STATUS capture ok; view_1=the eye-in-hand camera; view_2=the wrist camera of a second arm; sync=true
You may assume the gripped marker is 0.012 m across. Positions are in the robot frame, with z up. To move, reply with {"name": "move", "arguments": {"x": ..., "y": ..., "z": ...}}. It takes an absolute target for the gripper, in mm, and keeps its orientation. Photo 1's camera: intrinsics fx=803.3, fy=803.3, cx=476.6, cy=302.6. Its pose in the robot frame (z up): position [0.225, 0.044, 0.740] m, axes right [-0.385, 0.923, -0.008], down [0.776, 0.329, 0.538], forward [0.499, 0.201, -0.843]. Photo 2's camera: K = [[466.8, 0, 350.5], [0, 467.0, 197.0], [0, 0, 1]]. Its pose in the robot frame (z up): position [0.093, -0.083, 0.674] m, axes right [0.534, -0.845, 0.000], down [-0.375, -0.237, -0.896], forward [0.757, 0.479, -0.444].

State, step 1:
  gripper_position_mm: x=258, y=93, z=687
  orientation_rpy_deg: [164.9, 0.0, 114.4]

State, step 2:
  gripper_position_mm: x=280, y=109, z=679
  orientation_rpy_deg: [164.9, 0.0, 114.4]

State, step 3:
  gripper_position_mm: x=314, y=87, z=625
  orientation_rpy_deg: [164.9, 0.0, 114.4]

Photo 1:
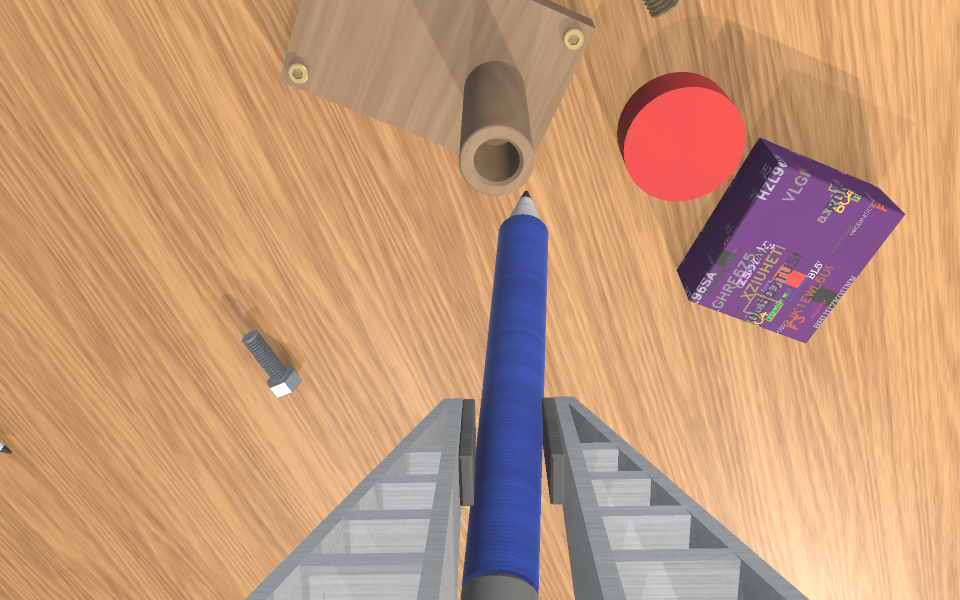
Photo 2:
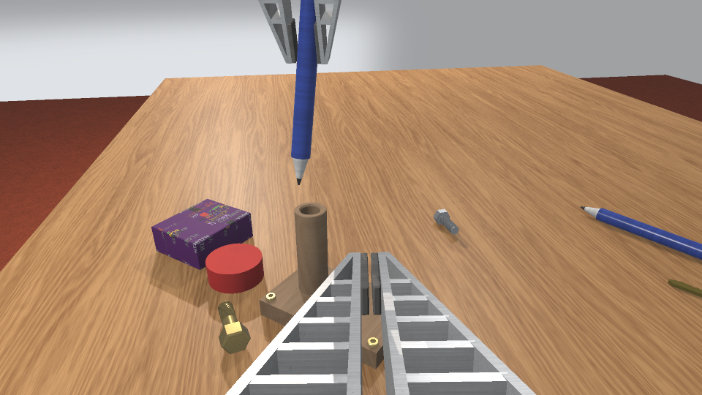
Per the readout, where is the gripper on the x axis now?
314

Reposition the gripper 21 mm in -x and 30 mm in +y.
{"name": "move", "arguments": {"x": 293, "y": 117, "z": 625}}

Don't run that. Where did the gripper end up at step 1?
x=258, y=93, z=687
